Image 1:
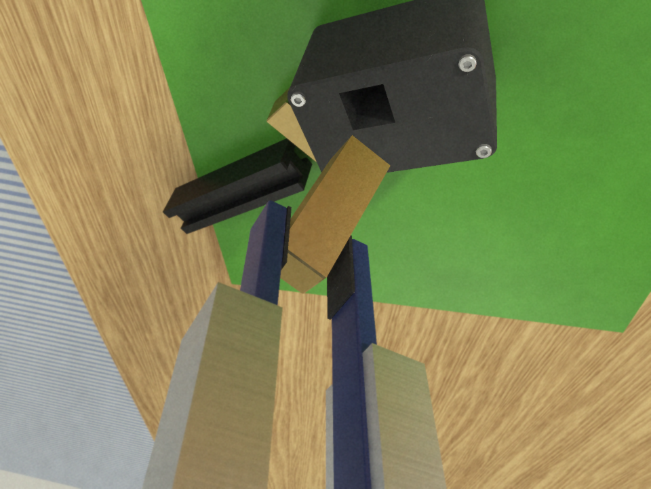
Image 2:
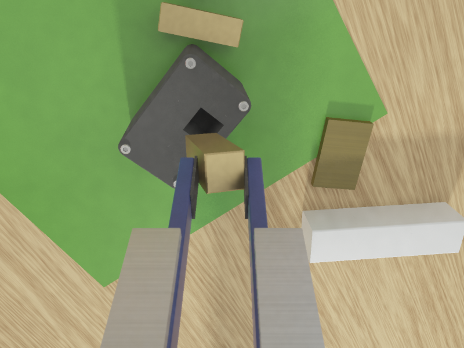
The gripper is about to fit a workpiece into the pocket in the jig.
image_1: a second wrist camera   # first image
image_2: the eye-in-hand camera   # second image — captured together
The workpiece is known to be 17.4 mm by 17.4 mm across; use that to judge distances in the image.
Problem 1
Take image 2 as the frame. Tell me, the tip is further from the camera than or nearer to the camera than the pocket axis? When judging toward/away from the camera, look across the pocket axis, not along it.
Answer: Further

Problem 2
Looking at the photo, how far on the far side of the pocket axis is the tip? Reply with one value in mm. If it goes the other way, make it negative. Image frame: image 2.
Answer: +1.6

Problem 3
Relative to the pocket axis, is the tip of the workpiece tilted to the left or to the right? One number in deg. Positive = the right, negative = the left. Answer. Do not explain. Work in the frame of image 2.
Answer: -11

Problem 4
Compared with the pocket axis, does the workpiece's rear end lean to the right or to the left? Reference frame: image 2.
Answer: Right

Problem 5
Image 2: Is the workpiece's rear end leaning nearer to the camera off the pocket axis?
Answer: Yes

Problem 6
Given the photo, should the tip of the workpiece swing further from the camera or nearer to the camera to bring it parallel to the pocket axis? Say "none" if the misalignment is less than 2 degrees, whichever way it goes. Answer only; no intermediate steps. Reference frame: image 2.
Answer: Nearer
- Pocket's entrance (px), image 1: (367, 108)
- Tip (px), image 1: (360, 161)
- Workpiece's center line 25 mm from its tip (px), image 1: (330, 208)
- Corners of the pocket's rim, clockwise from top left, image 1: (338, 93), (383, 83), (395, 122), (353, 130)
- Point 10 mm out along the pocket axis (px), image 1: (363, 122)
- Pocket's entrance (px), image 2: (203, 127)
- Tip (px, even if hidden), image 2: (201, 149)
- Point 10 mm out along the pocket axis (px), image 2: (203, 132)
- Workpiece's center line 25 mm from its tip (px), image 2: (211, 158)
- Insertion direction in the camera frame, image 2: [-0.08, -0.42, 0.90]
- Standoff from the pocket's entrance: 33.7 mm
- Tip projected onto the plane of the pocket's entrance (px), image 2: (201, 129)
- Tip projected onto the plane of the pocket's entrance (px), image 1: (372, 107)

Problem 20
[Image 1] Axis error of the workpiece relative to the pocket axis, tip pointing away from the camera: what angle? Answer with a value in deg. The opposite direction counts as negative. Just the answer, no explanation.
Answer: -5

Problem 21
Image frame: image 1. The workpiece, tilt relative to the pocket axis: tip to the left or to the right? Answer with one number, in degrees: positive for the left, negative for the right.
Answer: -14
